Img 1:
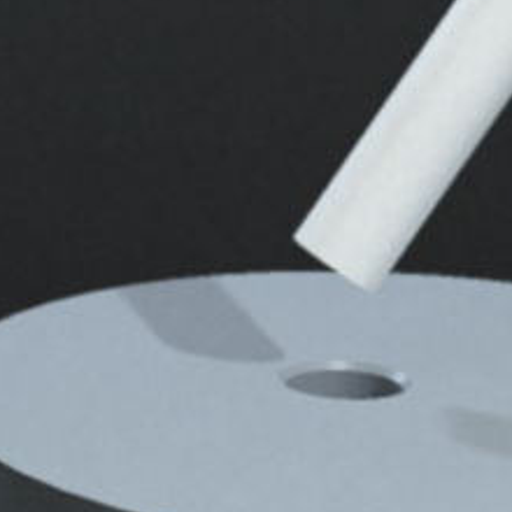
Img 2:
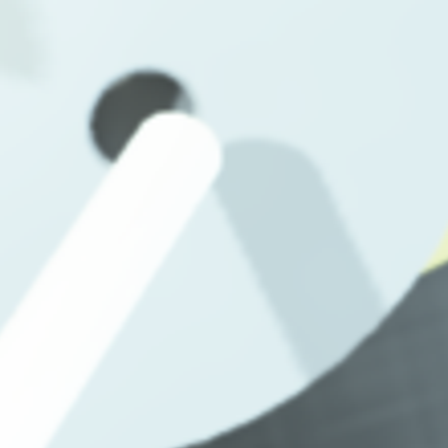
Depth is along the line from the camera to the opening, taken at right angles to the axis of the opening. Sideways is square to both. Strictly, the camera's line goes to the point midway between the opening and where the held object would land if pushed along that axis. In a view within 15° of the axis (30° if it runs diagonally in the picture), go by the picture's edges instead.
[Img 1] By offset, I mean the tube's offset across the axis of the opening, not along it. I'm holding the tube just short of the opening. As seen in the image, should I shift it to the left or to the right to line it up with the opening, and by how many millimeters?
To the right, 1.4 mm
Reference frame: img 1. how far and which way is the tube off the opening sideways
1.4 mm left
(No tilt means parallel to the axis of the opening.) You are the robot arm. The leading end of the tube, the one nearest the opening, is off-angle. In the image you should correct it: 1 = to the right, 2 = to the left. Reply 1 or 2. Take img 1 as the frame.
1
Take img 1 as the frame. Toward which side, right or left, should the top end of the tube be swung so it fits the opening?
left
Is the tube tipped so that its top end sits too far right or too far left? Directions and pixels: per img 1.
right
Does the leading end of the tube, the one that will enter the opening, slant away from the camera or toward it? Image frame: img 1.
toward
